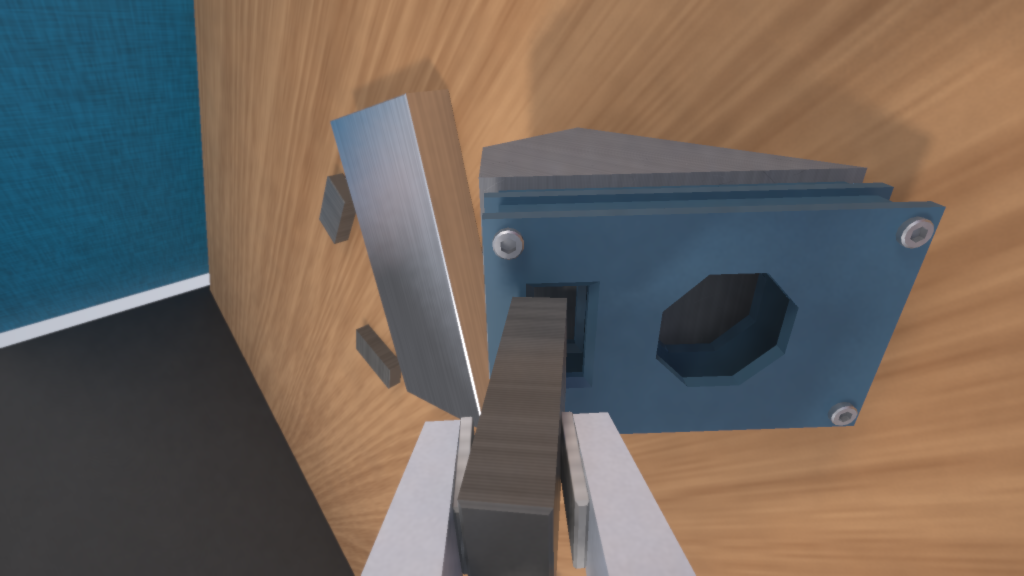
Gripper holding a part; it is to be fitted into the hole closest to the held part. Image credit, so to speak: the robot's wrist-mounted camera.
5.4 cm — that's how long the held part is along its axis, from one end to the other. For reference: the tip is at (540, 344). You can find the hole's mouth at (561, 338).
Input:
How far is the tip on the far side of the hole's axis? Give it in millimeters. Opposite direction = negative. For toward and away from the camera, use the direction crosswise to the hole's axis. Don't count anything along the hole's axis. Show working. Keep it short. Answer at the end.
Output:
Tip at (540, 344), hole at (561, 338)
Gap along the axis ≈ 4.1 mm
Pushed straight in, it lands at (539, 334)
Its miss has a component of 7.4 px toward the camera
Scale that way ≈ 3.41 px/mm
Offset = 7.4 / 3.41 = 2.2 mm
Final answer: -2.2

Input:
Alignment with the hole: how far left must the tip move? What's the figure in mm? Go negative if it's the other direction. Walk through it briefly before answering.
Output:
Tip at (540, 344), hole at (561, 338)
Gap along the axis ≈ 4.1 mm
Pushed straight in, it lands at (539, 334)
Its miss has a component of 20.8 px left
Scale that way ≈ 4.1 px/mm
Offset = 20.8 / 4.1 = 5.1 mm
Final answer: -5.1

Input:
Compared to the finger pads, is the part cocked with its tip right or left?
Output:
right

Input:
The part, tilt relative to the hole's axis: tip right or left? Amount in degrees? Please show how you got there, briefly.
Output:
Tip at (540, 344)
50 mm back along its center line: (513, 542)
If it were straight, that would be at (568, 544)
The difference has a component of 54.0 px left
At about 6.93 px/mm, that's 54.0 / 6.93 = 7.8 mm
Its back end leans asin(7.8 / 50) = 9° that way, so its tip points right
Final answer: right, 9 deg
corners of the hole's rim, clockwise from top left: (534, 291), (590, 289), (584, 381), (534, 383)
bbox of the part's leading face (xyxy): [515, 297, 564, 387]
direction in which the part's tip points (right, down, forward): [0.13, -0.46, 0.88]
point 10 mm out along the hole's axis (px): (566, 363)
